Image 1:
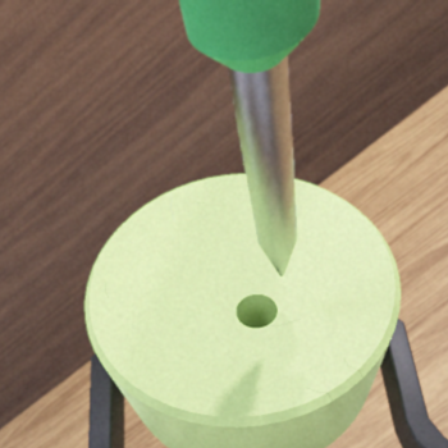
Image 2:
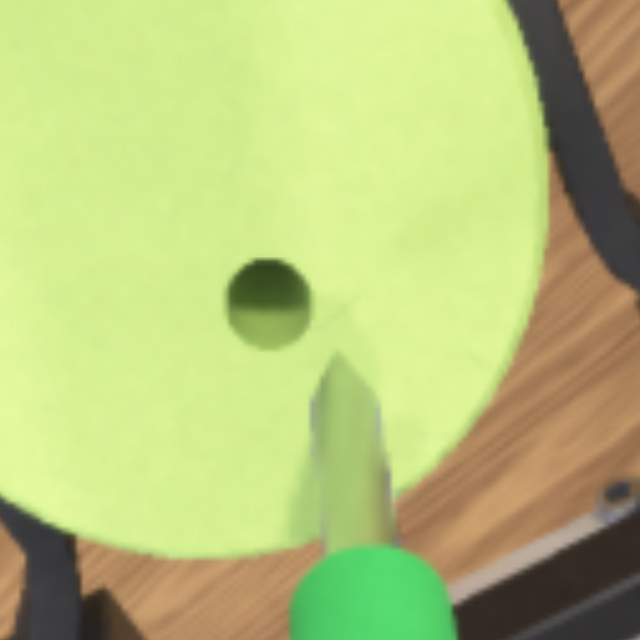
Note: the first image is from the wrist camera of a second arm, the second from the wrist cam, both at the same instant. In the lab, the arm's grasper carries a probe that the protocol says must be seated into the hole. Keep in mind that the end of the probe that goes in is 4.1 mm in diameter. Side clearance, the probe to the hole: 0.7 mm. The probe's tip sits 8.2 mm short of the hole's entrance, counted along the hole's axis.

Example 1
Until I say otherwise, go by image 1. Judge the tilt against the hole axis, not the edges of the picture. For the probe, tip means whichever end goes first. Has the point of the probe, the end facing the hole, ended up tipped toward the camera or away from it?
Away from it
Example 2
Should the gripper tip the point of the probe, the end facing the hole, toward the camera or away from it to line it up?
Toward the camera
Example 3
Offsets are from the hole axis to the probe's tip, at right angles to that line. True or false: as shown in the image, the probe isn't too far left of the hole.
True
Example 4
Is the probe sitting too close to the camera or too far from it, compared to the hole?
Too close
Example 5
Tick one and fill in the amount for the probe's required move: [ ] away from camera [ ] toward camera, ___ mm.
Away from camera, 1.1 mm
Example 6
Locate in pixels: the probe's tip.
(281, 274)
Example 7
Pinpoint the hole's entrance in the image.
(256, 310)
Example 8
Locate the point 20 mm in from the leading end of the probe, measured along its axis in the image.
(262, 105)
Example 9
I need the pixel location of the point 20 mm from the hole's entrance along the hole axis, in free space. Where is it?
(246, 179)
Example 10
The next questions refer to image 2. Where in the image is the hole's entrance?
(269, 305)
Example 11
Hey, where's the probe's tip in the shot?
(337, 356)
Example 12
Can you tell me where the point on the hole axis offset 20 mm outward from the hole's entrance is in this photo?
(300, 453)
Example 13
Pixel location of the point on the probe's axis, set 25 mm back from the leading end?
(369, 609)
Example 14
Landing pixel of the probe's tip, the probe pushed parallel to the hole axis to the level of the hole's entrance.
(323, 300)
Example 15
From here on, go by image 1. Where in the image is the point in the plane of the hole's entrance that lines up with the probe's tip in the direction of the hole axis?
(281, 316)
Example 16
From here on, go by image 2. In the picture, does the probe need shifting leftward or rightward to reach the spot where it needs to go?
It needs shifting leftward.
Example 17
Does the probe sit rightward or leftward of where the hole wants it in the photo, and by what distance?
Rightward, 3.3 mm
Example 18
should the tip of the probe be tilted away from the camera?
yes
